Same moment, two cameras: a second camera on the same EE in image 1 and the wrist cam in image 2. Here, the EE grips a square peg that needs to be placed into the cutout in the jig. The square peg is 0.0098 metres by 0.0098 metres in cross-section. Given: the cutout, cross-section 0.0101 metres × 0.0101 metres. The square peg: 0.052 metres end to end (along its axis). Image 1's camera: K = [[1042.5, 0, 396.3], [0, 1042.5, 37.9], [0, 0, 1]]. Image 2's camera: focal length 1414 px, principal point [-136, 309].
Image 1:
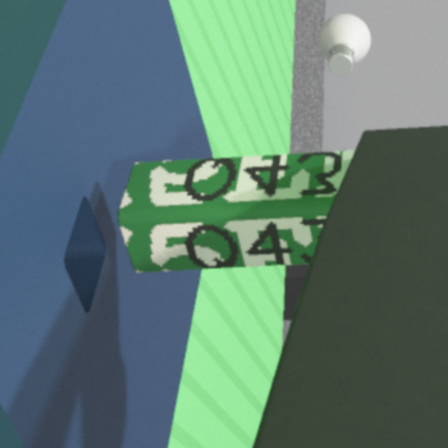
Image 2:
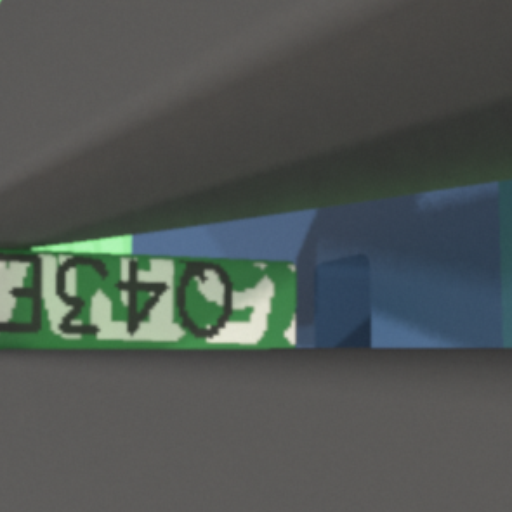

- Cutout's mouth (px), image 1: [86, 254]
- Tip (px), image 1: [135, 217]
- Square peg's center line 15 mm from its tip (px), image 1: [261, 210]
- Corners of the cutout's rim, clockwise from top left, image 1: [84, 191], [107, 248], [87, 318], [62, 261]
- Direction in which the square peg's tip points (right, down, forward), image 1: [-1.00, 0.06, 0.06]
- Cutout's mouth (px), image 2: [341, 309]
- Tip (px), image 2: [272, 311]
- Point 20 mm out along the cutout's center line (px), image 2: [151, 302]
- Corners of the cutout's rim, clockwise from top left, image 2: [313, 264], [369, 251], [372, 357], [315, 363]
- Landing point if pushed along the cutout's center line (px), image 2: [312, 312]
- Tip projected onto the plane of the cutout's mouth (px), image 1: [97, 219]
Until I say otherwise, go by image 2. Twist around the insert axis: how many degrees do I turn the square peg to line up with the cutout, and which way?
4°, counterclockwise
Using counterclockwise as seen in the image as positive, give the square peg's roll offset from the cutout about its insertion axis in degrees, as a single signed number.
-4
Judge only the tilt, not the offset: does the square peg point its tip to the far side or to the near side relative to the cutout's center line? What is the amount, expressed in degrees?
0 degrees
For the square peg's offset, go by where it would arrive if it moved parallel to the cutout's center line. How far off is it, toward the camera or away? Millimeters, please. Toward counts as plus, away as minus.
-5.3 mm
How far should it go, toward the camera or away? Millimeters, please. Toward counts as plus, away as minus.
+5.3 mm
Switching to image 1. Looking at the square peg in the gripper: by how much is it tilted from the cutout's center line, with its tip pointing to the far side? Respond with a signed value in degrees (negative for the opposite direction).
0
